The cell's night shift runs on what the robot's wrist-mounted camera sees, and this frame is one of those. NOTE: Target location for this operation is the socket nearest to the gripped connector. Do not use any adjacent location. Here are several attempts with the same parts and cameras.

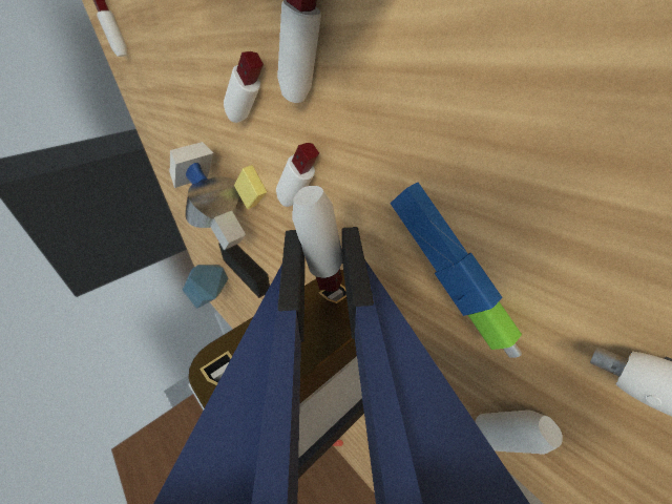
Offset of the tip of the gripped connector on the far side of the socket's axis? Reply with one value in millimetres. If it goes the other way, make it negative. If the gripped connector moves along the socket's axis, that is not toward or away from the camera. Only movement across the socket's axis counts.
+1.3

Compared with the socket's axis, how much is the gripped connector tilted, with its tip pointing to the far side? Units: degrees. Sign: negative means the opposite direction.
+7

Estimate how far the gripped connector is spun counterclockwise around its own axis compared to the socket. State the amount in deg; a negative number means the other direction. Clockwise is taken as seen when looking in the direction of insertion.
+26

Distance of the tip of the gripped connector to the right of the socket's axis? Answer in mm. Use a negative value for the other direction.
-1.4

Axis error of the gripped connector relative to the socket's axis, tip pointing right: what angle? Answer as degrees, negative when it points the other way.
+8

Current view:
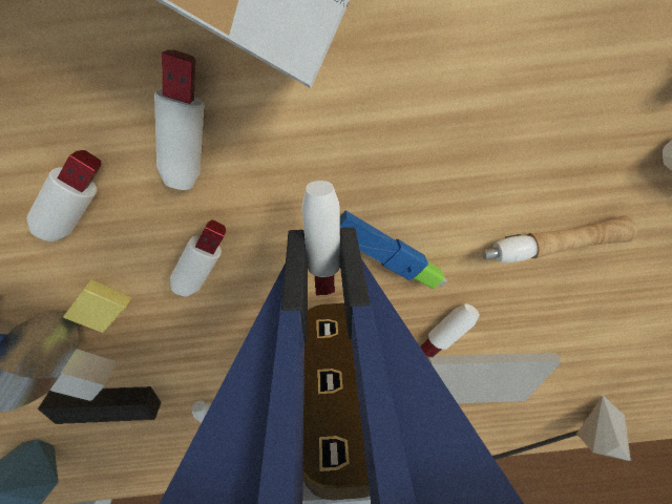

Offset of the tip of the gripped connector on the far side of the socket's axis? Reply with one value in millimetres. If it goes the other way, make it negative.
0.0

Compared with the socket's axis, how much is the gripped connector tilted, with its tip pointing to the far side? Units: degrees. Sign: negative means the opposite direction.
0

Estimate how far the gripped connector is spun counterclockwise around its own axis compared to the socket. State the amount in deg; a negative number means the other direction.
0

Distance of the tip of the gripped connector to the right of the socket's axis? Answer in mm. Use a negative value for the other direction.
0.0

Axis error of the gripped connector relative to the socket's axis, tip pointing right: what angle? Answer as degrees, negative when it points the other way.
0

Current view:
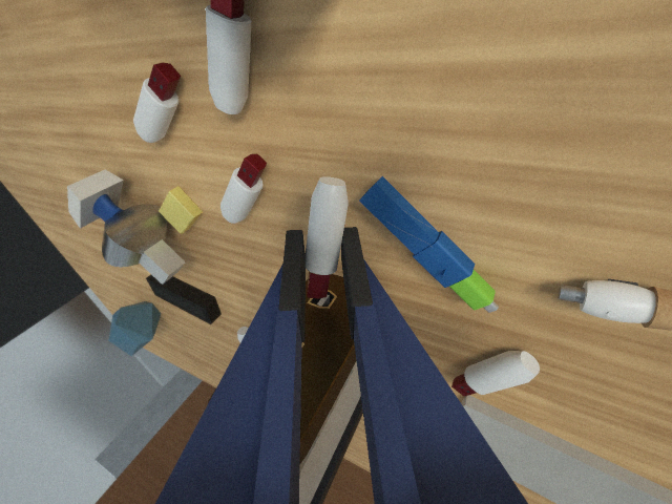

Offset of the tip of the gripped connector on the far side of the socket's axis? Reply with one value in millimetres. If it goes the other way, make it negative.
-3.0

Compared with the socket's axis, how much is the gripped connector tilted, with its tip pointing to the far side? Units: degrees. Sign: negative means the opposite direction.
-12

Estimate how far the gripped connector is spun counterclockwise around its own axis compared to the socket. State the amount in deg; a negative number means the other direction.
+32

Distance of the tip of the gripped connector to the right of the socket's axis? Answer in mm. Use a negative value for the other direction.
-2.3

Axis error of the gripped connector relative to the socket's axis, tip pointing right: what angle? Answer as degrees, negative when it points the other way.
-12

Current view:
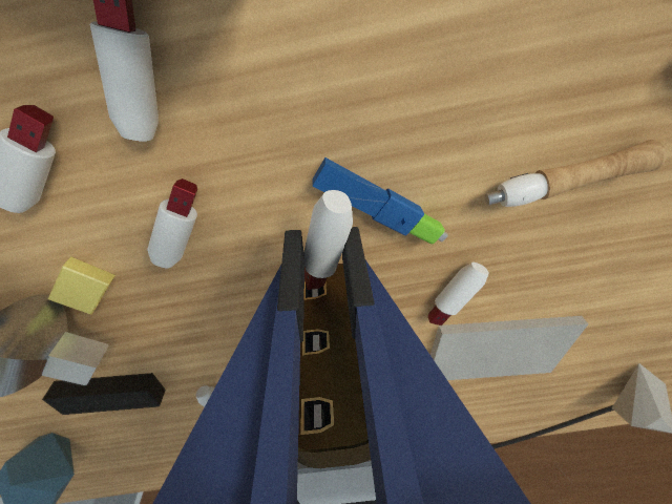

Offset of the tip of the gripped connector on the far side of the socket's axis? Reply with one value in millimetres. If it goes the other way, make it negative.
+1.4

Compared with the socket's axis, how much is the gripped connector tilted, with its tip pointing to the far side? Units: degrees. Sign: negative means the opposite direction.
+15

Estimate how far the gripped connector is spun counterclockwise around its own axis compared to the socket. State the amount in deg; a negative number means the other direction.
+12

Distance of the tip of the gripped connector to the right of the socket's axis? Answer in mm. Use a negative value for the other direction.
+0.4

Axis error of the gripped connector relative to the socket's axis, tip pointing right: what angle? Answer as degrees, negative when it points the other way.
-15

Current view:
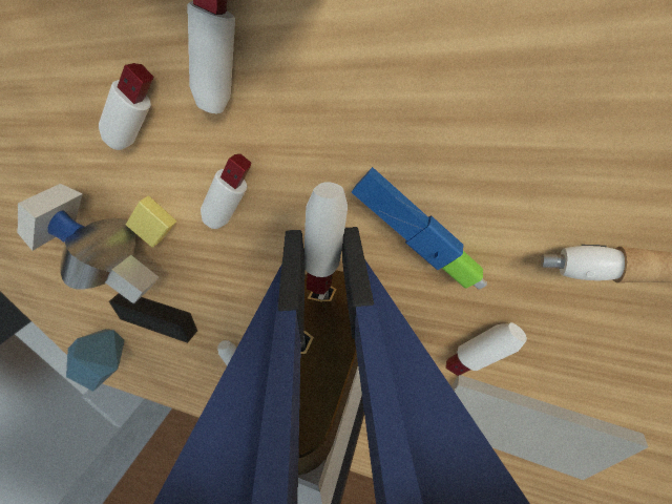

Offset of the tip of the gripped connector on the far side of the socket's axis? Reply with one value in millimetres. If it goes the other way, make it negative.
-0.8

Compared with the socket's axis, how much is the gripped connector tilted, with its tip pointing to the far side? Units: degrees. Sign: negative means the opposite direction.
+2

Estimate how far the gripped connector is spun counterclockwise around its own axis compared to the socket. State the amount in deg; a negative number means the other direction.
-9

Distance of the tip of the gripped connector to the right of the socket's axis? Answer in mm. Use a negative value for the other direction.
-1.2

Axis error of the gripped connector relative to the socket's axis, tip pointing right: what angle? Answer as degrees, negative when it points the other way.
-6

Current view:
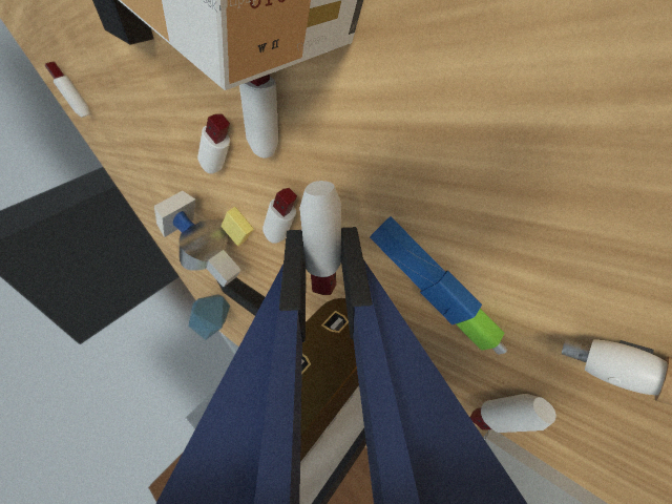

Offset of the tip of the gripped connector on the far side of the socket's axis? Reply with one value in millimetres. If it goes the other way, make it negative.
-0.8

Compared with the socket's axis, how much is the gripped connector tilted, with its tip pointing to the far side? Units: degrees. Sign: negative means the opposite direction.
0

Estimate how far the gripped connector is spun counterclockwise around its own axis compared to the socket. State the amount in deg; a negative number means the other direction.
+18

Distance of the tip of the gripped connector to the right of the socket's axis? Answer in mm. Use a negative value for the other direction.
-1.1

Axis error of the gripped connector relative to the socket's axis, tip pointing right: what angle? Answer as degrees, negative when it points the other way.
-8

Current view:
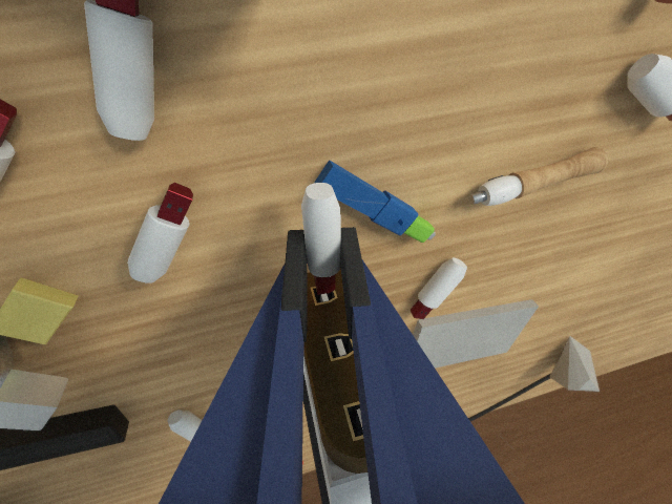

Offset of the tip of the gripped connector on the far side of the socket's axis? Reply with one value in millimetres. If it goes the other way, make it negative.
+1.2

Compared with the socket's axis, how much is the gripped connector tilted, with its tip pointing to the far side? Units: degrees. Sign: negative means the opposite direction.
+3

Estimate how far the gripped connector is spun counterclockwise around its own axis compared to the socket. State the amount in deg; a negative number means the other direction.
-3

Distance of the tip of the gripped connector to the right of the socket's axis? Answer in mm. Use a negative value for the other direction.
+0.5

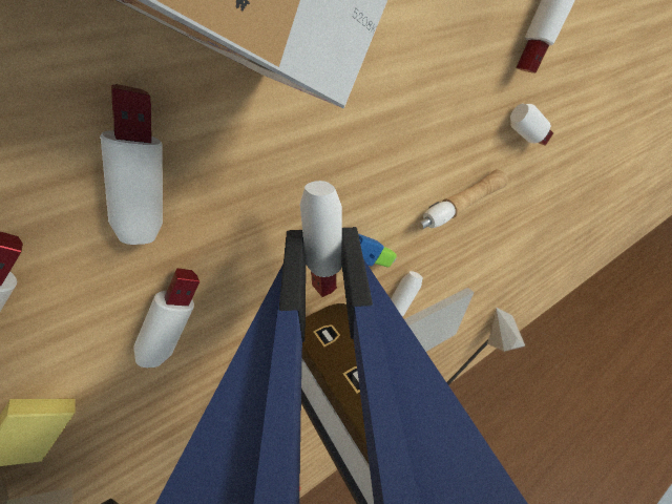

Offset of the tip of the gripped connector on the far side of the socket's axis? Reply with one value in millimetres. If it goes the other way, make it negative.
-0.1

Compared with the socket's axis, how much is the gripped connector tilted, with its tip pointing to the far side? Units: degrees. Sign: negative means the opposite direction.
0

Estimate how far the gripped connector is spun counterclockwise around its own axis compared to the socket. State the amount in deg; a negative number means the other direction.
0

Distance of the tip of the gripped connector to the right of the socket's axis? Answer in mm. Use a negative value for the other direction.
+0.1

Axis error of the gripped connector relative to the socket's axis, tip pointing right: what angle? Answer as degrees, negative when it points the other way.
0
